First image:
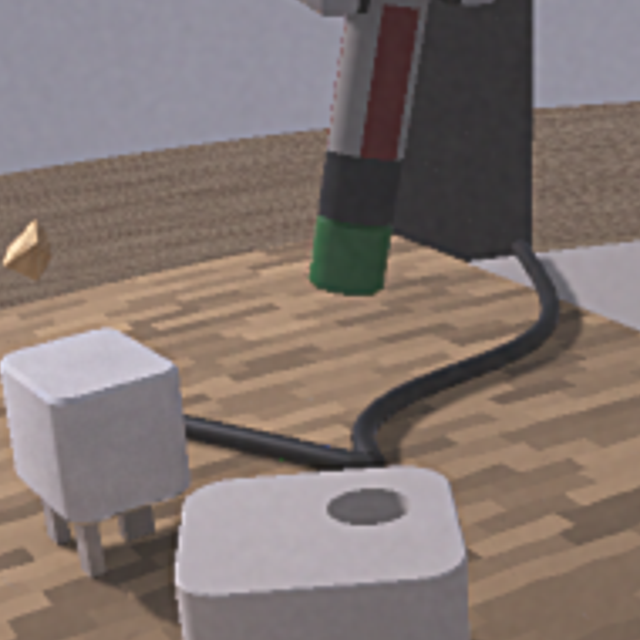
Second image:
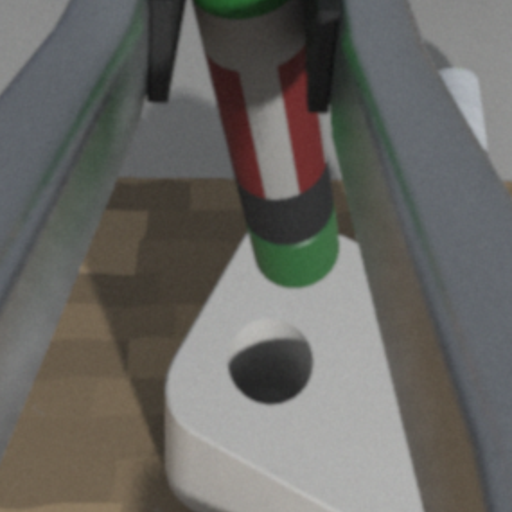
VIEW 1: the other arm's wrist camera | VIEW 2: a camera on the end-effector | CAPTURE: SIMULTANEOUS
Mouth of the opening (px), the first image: (368,506)
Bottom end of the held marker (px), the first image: (345,288)
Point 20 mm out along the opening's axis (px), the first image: (363,410)
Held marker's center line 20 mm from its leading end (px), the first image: (360,180)
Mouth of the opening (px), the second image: (270,360)
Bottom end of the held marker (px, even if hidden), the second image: (297,251)
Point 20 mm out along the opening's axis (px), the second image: (278,309)
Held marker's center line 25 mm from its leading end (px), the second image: (279,158)
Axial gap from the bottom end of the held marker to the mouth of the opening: 43.6 mm
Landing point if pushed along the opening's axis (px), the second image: (277,371)
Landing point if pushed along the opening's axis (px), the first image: (357,504)
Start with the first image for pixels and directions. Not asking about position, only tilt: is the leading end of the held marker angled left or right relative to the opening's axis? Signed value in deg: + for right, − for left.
-10
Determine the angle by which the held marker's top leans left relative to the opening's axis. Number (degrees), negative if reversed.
-10
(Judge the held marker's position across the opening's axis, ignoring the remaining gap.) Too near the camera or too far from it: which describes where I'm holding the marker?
Too far from it.
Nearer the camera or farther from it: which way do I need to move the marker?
Nearer the camera.
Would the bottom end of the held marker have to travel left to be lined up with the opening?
No
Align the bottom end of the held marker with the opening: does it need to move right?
Yes
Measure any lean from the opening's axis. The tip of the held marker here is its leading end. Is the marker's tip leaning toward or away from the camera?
It's leaning toward the camera.
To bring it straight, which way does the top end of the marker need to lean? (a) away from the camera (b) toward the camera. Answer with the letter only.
b
